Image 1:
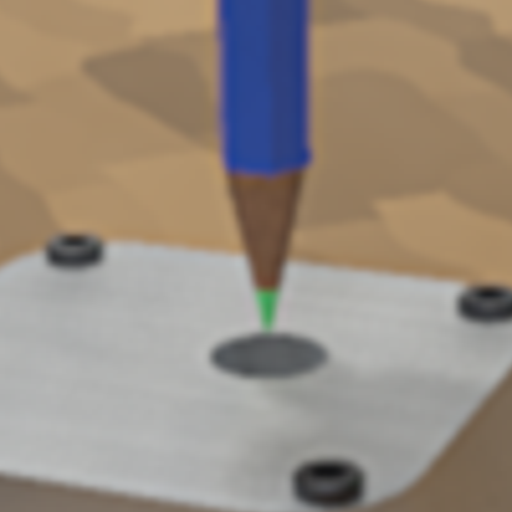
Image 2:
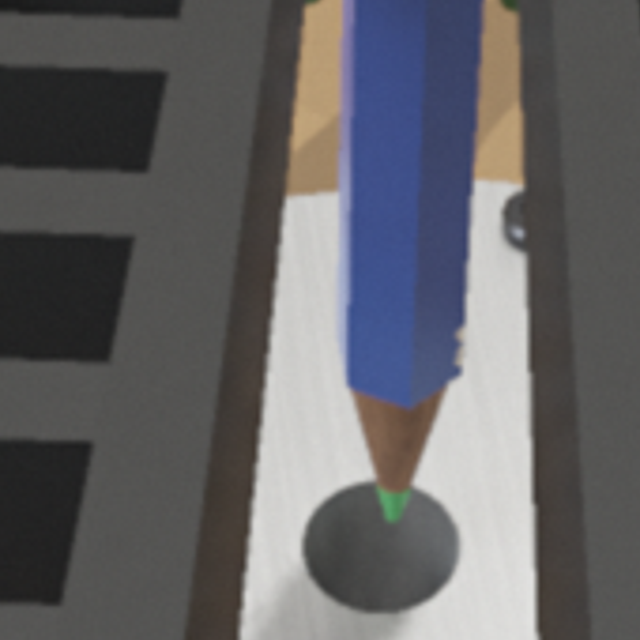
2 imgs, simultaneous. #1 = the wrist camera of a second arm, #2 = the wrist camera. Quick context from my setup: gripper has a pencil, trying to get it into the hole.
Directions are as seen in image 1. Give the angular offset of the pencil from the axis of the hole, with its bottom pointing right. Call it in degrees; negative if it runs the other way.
0
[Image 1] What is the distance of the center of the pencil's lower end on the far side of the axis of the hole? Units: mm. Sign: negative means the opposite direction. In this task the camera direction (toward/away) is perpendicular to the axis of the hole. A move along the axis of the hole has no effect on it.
1
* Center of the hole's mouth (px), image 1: [268, 355]
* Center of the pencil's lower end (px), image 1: [267, 327]
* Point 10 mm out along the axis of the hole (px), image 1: [266, 245]
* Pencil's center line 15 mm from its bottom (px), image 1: [264, 160]
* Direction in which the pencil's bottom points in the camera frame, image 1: [0.05, 0.90, 0.43]
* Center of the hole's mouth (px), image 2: [381, 545]
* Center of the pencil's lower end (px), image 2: [393, 516]
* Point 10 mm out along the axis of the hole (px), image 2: [384, 441]
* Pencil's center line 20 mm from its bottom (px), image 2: [401, 298]
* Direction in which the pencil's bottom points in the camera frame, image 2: [-0.03, 0.84, 0.55]
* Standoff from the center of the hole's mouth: 2 mm
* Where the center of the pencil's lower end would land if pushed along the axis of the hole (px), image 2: [392, 539]
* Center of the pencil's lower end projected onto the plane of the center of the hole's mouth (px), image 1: [268, 351]
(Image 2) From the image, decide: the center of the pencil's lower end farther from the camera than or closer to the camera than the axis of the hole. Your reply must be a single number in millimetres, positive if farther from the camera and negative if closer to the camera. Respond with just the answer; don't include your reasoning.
1
